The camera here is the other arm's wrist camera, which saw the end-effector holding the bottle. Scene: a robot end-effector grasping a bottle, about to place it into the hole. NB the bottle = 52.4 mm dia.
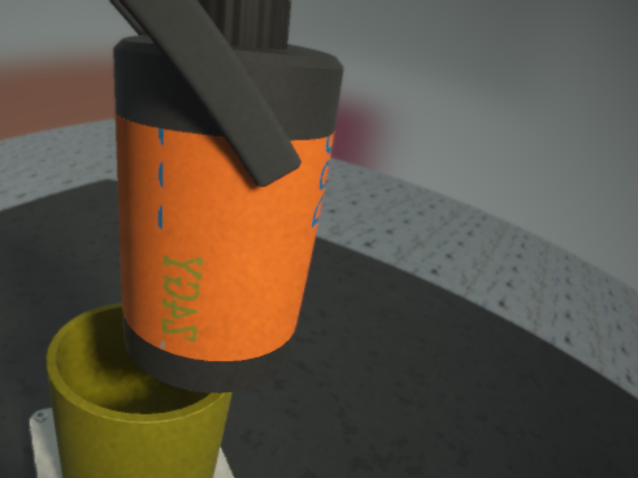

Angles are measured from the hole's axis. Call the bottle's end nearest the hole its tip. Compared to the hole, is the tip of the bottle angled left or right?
Right.

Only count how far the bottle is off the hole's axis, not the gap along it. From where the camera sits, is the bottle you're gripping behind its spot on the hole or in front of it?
In front

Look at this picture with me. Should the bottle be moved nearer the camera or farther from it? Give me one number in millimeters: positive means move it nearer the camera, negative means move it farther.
-4 mm

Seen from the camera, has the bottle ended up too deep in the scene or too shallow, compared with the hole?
Too shallow

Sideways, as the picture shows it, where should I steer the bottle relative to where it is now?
Further left
